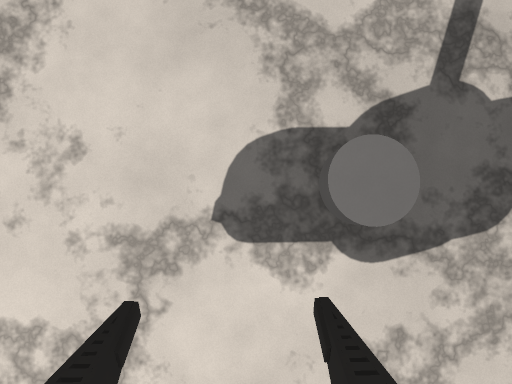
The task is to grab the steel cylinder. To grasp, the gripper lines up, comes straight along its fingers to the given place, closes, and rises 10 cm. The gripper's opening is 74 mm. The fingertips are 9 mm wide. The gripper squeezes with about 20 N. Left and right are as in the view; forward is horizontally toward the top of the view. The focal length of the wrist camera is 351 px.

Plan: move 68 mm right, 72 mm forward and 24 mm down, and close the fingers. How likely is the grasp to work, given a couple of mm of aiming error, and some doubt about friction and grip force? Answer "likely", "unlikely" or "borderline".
unlikely

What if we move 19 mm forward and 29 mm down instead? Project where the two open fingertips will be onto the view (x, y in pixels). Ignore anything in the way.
(158, 254) and (303, 252)

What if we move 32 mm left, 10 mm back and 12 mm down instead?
(75, 323) and (238, 320)
